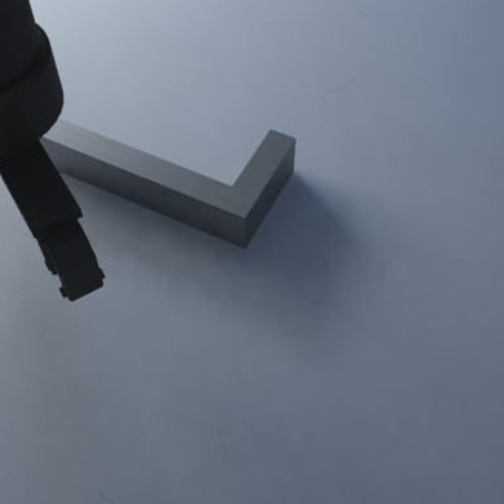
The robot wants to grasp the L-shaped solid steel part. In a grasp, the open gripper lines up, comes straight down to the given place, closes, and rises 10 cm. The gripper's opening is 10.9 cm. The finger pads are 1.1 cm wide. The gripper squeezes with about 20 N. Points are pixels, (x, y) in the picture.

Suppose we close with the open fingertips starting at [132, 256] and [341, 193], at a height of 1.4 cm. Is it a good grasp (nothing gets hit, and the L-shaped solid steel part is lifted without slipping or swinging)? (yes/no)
no
